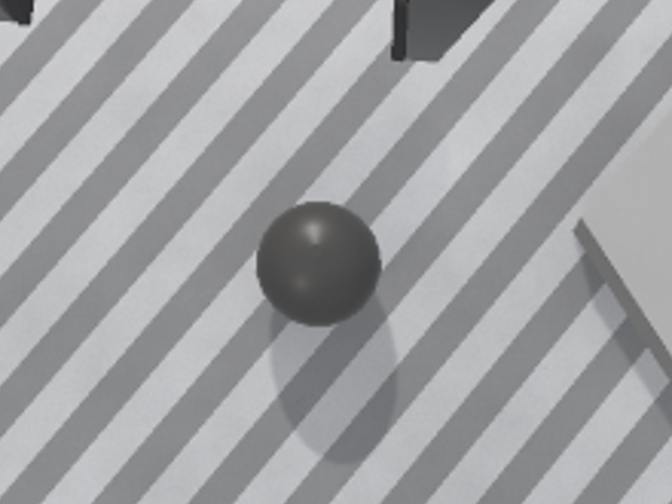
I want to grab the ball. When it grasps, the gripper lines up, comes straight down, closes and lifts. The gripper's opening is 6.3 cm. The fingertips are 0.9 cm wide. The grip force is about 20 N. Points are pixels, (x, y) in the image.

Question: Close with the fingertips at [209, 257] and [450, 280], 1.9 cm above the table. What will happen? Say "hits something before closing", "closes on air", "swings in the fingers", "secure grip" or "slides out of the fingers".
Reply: secure grip
